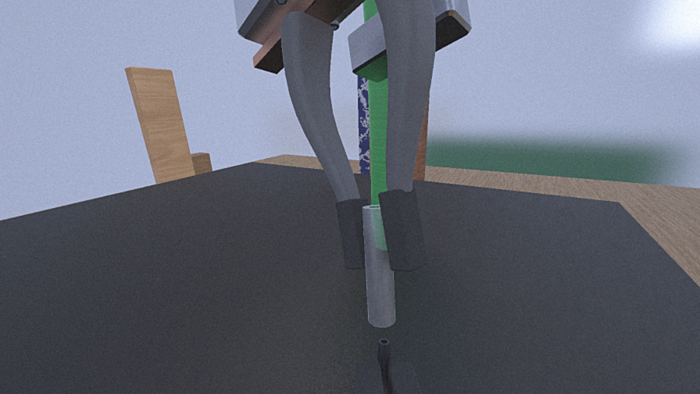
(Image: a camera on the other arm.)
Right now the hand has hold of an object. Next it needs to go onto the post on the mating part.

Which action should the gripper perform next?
Swing the object's tail end 4° right, pivoting on its leading end. Shift the object 0.9 mm right. Then slide it straight on.
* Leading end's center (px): x=381, y=320
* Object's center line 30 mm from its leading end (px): x=377, y=234
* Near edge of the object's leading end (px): x=381, y=328
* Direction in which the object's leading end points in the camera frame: [0.06, 0.99, 0.10]
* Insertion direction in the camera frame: [-0.01, 1.00, 0.09]
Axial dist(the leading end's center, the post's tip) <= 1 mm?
No
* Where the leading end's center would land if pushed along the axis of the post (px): x=381, y=340
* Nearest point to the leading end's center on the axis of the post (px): x=384, y=321
